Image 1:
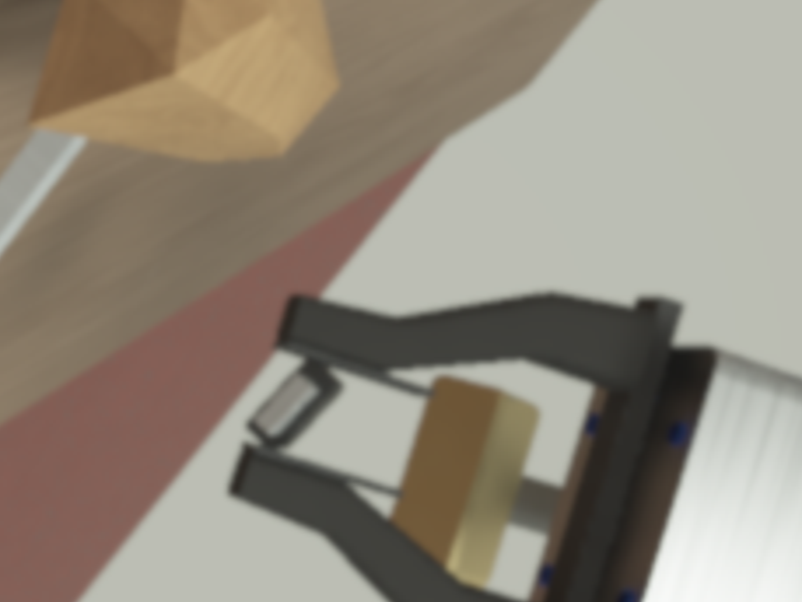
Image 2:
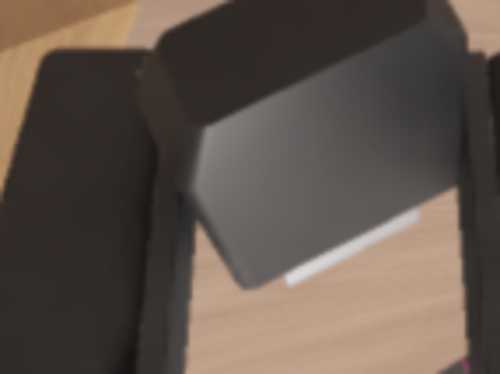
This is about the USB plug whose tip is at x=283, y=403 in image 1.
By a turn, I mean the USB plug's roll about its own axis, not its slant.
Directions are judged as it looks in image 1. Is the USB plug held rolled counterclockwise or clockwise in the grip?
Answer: Clockwise
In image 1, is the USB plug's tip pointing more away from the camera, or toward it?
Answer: Toward
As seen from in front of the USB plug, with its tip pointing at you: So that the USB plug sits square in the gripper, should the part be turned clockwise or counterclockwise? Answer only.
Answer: Counterclockwise
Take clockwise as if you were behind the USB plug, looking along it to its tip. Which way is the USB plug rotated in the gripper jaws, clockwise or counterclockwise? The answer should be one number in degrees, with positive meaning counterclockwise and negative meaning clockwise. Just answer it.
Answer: 26
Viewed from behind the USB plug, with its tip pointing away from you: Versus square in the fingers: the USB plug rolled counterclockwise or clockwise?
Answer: Counterclockwise
